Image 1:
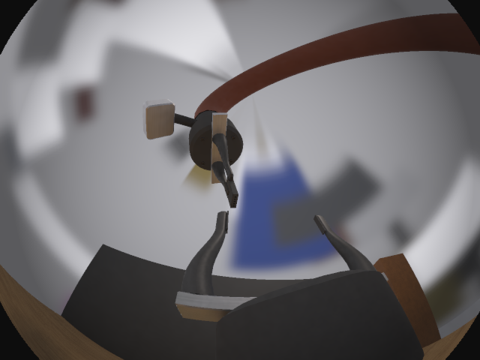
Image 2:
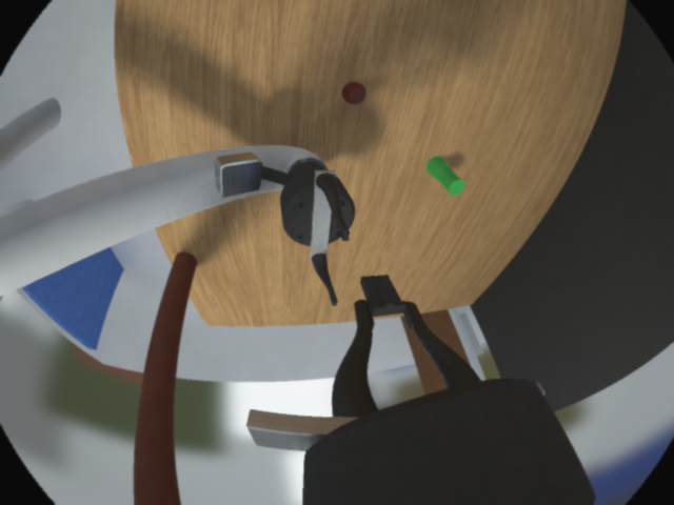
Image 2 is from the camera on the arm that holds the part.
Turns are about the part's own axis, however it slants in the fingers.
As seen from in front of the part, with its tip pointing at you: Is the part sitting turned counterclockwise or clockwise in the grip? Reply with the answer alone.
Clockwise

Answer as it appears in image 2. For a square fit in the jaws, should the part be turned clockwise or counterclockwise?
Clockwise
